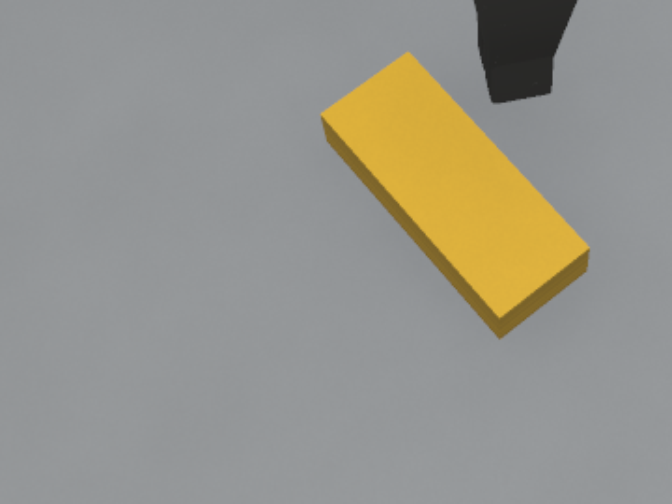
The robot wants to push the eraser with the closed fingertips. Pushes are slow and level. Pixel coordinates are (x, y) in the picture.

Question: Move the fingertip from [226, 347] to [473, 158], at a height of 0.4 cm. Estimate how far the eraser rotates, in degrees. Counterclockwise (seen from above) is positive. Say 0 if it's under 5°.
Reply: -28

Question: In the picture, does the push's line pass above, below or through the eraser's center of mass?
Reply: Above it

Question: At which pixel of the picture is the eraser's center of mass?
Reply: [453, 192]

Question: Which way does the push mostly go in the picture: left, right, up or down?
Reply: right
